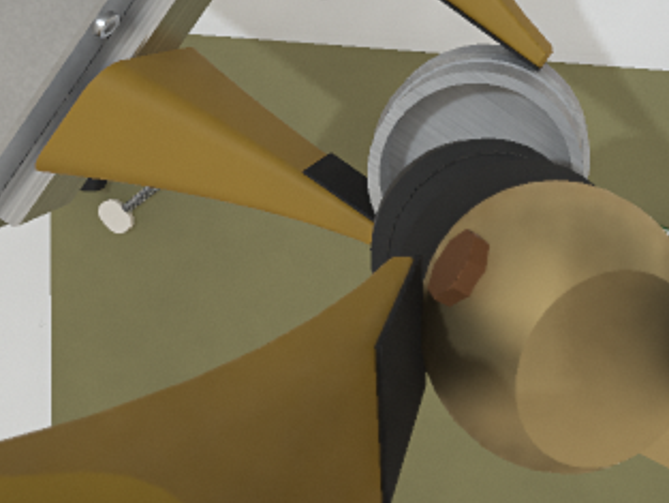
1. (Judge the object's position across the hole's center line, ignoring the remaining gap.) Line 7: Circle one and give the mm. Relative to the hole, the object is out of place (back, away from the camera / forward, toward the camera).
Back, away from the camera, 4 mm
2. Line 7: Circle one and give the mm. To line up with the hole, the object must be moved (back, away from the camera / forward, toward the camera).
Forward, toward the camera, 4 mm
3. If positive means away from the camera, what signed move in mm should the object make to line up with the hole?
-4 mm
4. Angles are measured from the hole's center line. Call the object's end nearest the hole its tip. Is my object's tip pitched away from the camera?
Yes.
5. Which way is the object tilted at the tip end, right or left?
Left
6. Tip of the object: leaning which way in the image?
Left
